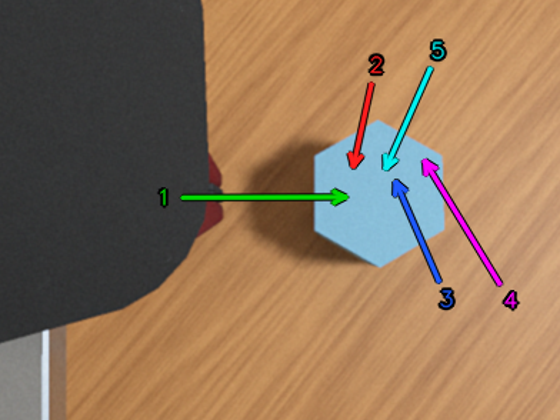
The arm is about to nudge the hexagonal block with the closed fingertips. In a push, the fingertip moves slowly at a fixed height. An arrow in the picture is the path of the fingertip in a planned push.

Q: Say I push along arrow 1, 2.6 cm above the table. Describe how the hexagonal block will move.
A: It slides along with almost no turn.
